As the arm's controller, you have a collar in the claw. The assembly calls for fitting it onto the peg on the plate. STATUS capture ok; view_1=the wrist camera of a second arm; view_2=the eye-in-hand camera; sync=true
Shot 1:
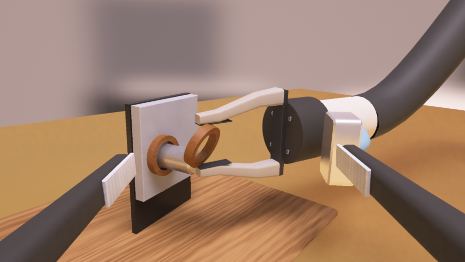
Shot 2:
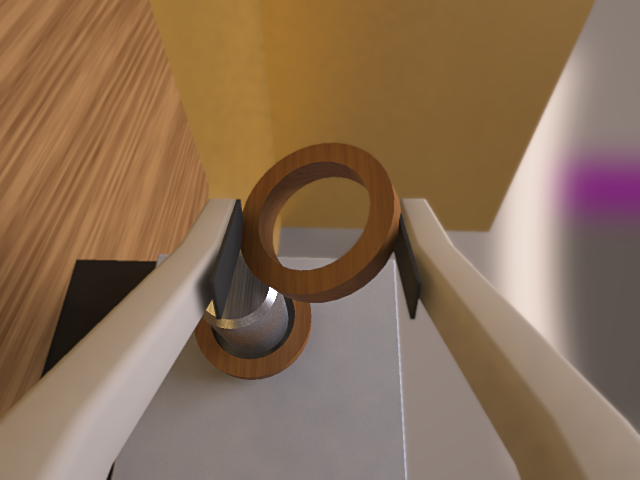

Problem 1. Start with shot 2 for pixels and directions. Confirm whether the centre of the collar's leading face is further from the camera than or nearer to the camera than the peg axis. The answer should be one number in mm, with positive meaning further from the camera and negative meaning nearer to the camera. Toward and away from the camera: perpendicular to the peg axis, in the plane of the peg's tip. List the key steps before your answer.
Shot 2: leading end at [323, 226], peg at [233, 283]
Shot 1: leading end at [198, 143], peg at [196, 162]
Let g be the gap along the axis, d the offset away from shot 2's camera, and s the offset to the right in shot 2
s ≈ 26.8 mm
In shot 2 it looks 0.9 mm out along the axis: 0.37 g + 0.88 d - 0.28 s = 0.9
In shot 1 it looks -1.6 mm out along the axis: 0.84 g - 0.4 d - 0.35 s = -1.6
Solving: g = 11.5 mm, d = 4.7 mm
Answer: 4.7

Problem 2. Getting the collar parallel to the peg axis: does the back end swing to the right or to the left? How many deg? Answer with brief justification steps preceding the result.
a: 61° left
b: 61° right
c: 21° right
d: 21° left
Leading end at [323, 226]
10 mm back along its center line: [308, 209]
If it were straight, that would be at [323, 207]
The difference has a component of 14.9 px to the left
At about 4.12 px/mm, that's 14.9 / 4.12 = 3.6 mm
Its back end leans asin(3.6 / 10) = 21° that way, so its leading end points to the right
Answer: c

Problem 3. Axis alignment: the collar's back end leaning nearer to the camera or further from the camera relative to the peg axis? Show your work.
Leading end at [323, 226]
10 mm back along its center line: [308, 209]
If it were straight, that would be at [323, 207]
The difference has a component of 3.7 px further from the camera
At about 3.67 px/mm, that's 3.7 / 3.67 = 1.0 mm
Its back end leans asin(1.0 / 10) = 6° that way, so its leading end points nearer to the camera
Answer: further
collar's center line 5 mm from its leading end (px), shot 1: [203, 146]
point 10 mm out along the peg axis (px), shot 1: [204, 164]
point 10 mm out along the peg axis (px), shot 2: [226, 270]
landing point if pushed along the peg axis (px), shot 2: [323, 244]
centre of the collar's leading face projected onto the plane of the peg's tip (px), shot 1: [188, 141]

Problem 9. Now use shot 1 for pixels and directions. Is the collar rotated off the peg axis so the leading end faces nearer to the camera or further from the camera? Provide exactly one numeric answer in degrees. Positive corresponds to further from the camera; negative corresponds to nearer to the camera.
-9
